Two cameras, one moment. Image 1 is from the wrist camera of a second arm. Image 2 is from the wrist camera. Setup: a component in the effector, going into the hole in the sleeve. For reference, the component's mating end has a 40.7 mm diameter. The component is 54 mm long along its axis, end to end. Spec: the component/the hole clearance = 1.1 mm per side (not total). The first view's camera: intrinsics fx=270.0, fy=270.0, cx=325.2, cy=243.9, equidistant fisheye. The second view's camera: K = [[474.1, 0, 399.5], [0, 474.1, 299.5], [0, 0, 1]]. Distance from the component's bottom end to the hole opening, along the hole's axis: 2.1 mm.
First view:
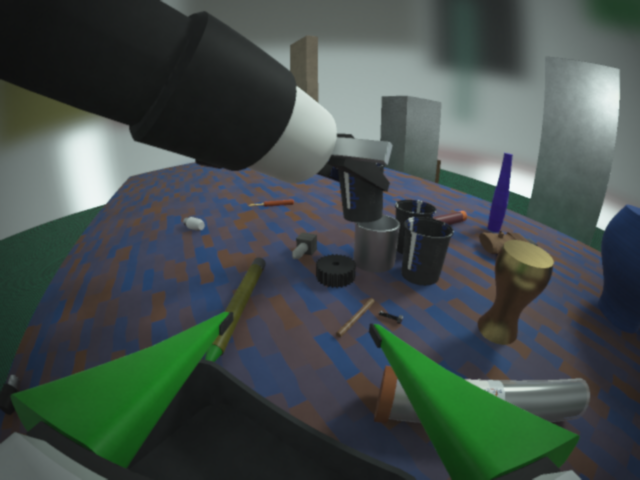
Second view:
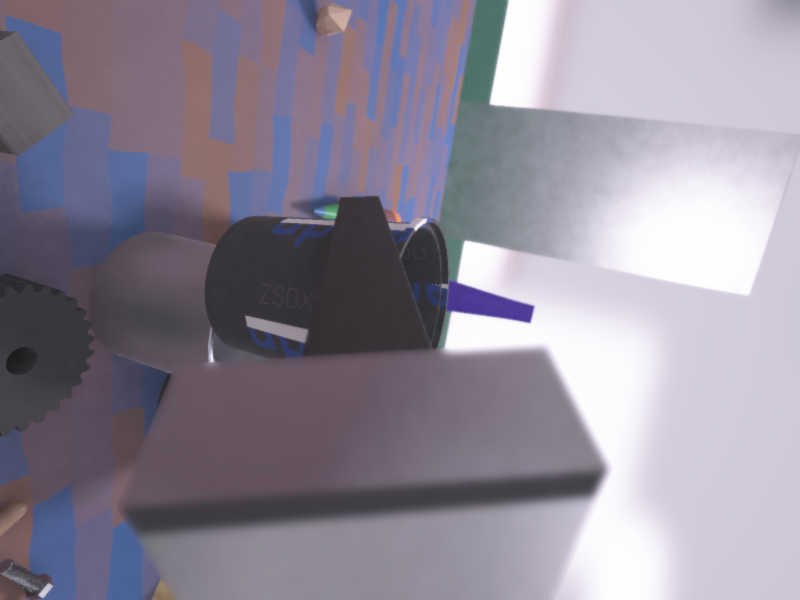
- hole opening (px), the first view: [377, 221]
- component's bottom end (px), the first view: [362, 216]
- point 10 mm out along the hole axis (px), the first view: [378, 212]
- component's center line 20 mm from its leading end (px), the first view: [362, 197]
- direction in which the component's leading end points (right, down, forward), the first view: [0.08, 0.91, 0.41]
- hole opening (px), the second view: [259, 326]
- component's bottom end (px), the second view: [255, 283]
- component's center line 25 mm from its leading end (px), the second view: [326, 295]
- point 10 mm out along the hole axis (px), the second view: [285, 333]
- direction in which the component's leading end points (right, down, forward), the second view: [-0.92, -0.15, 0.36]
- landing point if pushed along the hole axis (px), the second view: [249, 282]
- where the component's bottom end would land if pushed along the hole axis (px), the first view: [362, 217]
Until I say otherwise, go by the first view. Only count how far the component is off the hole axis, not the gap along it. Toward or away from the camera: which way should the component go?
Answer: Toward the camera
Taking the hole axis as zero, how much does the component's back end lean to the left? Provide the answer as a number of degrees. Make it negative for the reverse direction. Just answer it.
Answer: +5
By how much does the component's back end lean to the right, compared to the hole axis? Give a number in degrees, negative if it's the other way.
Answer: -5
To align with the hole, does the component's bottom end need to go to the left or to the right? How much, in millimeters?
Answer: right, 15 mm
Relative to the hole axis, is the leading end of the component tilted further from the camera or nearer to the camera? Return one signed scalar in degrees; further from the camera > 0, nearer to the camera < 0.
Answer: -2
